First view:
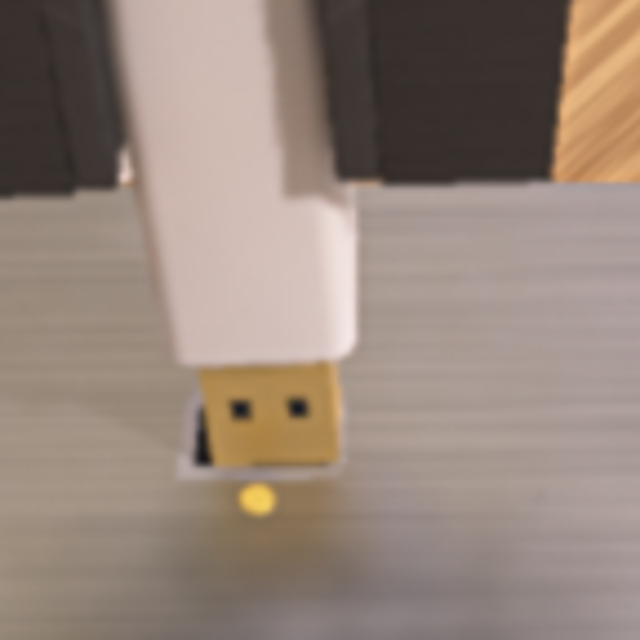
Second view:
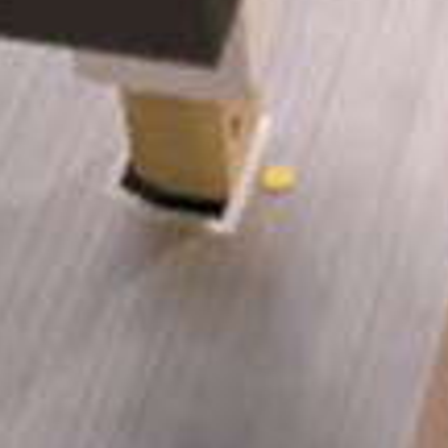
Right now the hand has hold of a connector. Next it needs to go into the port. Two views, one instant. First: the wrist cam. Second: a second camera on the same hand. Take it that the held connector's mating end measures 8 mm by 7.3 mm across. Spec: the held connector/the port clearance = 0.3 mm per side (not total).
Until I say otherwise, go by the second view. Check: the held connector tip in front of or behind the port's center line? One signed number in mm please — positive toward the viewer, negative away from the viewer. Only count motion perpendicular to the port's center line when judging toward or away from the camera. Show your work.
The second view: tip at (195, 152), port at (185, 163)
The first view: tip at (279, 423), port at (264, 420)
Let g be the gap along the axis, d the offset away from the second view's camera, and s the offset to the right in the second view
s ≈ 0.8 mm
In the second view it looks 0.7 mm out along the axis: 0.65 g + 0.76 d = 0.7
In the first view it looks 0.9 mm across the axis (right is positive): 0.98 d + 0.22 s = 0.9
Solving: g = 0.2 mm, d = 0.7 mm
Answer: -0.7
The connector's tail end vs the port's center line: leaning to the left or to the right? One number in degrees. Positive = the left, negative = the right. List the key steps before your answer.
Tip at (195, 152)
10 mm back along its center line: (183, 53)
If it were straight, that would be at (182, 53)
The difference has a component of 0.6 px to the right
At about 15.28 px/mm, that's 0.6 / 15.28 = 0.0 mm
Its tail end leans asin(0.0 / 10) = 0° that way
Answer: 0
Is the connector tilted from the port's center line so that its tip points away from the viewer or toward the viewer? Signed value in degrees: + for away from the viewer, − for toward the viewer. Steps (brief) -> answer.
If it were straight, the connector would be seen about 41° from end-on
It's seen about 41° from end-on
Its tail end leans 41 - 41 = 0°
Answer: 0
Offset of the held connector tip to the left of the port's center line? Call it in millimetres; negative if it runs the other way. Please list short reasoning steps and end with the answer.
Tip at (195, 152), port at (185, 163)
Gap along the axis ≈ 0.2 mm
Pushed straight in, it lands at (195, 153)
Its miss has a component of 11.3 px to the right
Scale that way ≈ 14.57 px/mm
Offset = 11.3 / 14.57 = 0.8 mm
Answer: -0.8
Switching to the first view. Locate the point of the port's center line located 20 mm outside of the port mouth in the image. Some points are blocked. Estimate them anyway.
(233, 197)
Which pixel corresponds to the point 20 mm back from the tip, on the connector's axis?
(249, 201)
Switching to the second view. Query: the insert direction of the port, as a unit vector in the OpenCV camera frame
[0.02, 0.63, 0.78]
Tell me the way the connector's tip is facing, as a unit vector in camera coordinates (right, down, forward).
[0.02, 0.62, 0.78]
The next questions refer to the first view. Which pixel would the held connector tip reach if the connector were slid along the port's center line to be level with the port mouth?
(279, 425)
